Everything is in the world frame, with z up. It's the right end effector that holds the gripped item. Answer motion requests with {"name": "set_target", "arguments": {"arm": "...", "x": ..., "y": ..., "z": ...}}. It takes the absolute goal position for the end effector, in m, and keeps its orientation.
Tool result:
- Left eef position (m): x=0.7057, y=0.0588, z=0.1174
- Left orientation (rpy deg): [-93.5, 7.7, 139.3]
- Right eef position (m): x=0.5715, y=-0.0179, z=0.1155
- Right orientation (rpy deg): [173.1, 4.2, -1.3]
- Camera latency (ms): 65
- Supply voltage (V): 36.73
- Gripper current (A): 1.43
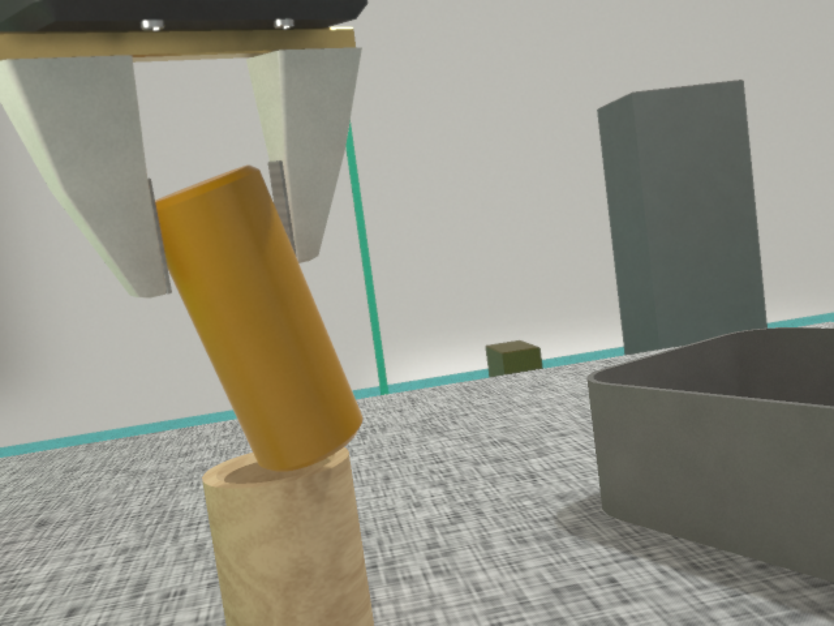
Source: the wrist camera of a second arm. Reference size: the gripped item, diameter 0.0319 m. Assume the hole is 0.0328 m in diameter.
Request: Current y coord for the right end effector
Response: -0.0179 m

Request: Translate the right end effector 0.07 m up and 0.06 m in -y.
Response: {"name": "set_target", "arguments": {"arm": "right", "x": 0.5715, "y": -0.0779, "z": 0.1855}}
